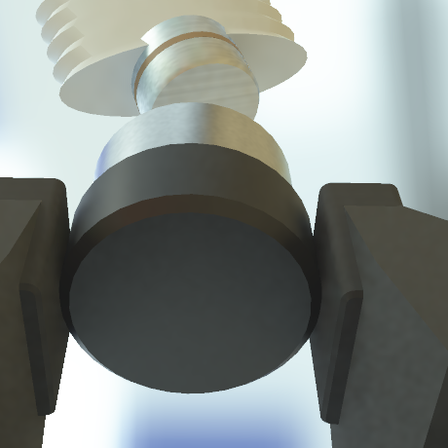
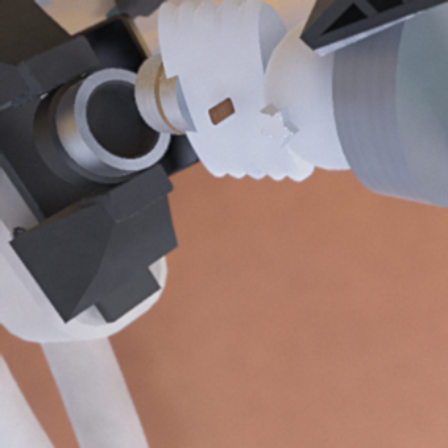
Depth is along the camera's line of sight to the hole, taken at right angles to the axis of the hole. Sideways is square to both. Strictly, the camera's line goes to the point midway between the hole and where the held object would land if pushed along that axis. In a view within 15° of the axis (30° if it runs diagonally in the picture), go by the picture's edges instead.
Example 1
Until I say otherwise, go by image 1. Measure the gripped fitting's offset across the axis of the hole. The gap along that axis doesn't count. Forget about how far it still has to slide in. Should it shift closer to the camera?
Yes
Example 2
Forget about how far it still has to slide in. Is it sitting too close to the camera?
No
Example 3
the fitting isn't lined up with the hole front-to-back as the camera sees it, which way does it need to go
forward, toward the camera
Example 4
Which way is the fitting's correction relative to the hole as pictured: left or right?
Left
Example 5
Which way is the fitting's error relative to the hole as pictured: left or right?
Right
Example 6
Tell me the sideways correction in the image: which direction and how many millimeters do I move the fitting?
Left, 1.8 mm
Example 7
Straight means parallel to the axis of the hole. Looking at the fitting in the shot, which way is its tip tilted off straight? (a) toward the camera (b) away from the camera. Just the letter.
b
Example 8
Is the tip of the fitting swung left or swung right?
It's swung right.
